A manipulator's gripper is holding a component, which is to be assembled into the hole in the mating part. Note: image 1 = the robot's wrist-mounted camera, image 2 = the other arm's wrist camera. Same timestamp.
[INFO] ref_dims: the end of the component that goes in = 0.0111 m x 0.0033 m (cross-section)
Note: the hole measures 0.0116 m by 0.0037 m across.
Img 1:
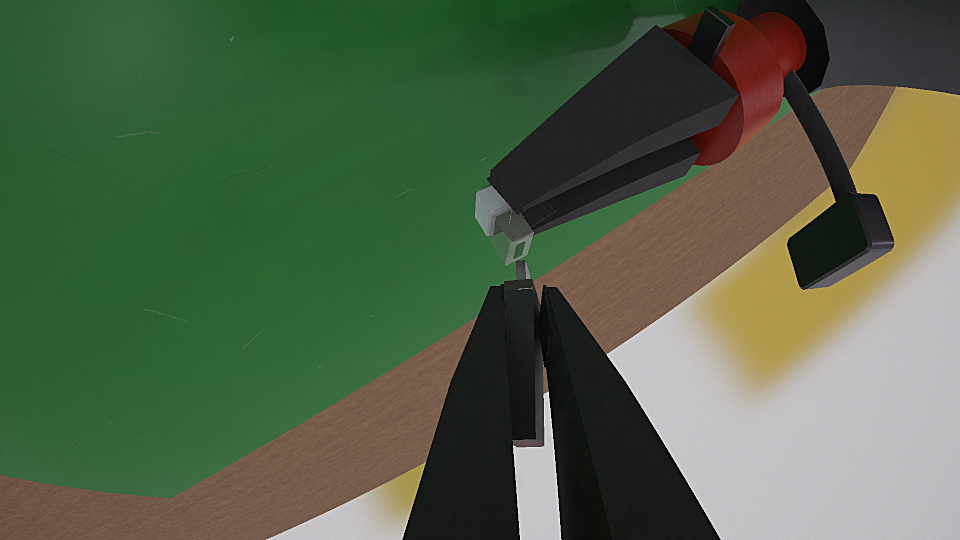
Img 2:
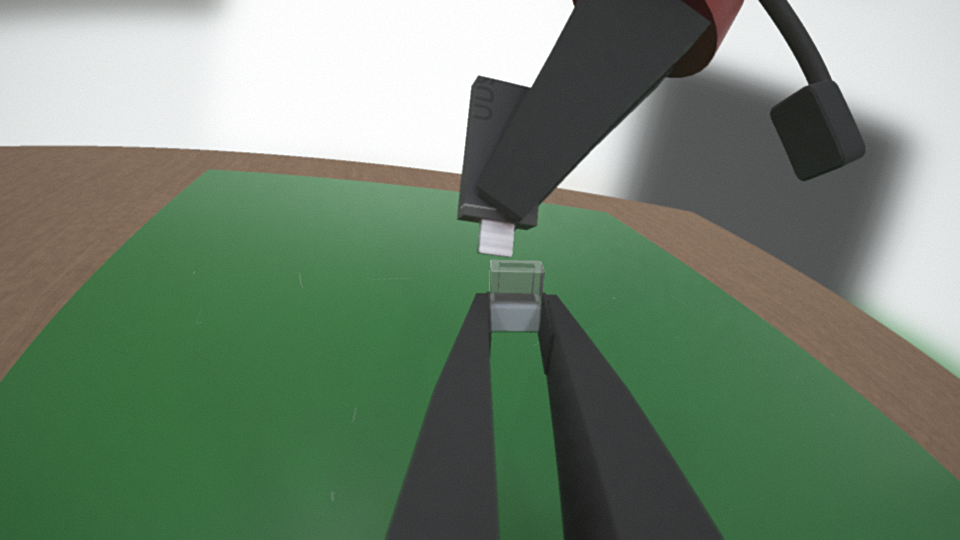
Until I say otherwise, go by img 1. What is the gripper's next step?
Swing the component's back end 27° to the right and 14° away from the viewer, pivoting on its tip. Roll it 14° clockwise, as seen from its back end. Shift the component 2.0 mm to the right and 7.5 mm toward the viewer. Then slide it straight in.
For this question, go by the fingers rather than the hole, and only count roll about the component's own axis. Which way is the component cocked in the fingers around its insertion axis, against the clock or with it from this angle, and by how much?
Against the clock, 14°
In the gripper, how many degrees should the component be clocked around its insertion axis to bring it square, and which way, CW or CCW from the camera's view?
14° CW
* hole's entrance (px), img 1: (519,250)
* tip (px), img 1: (523,267)
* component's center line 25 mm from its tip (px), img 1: (524,335)
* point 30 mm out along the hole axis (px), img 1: (566,325)
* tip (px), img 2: (494,255)
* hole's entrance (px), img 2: (517,265)
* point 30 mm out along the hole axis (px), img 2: (522,175)
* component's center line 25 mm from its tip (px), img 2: (500,181)
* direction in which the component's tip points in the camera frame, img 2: [-0.09, 0.99, -0.11]
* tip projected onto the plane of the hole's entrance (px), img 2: (493,265)
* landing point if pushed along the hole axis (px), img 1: (517,259)
